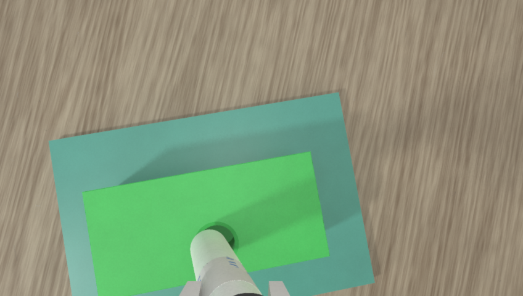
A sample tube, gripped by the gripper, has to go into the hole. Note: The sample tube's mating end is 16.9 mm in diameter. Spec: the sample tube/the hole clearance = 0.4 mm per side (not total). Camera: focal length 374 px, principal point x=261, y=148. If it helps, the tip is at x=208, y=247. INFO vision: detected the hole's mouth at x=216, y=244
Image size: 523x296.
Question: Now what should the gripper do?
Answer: Tilt the sample tube's rear end 10° left and 2° up in the image, pivoting on its tip. Shift the sample tube 3.1 mm right. Then slide it straight in.
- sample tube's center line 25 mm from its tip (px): x=214, y=262
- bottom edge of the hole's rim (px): x=216, y=262
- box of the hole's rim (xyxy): [198, 225, 234, 262]
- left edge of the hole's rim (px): x=198, y=244
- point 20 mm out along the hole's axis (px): x=213, y=253
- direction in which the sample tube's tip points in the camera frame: [-0.23, 0.02, 0.97]
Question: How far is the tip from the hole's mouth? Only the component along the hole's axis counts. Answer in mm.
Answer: Can't tell exactly from nearly end-on: roughly 0 to 15 mm. A side view would help.
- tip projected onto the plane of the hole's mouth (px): x=210, y=243
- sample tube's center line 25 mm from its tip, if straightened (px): x=203, y=260
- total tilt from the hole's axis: 10°
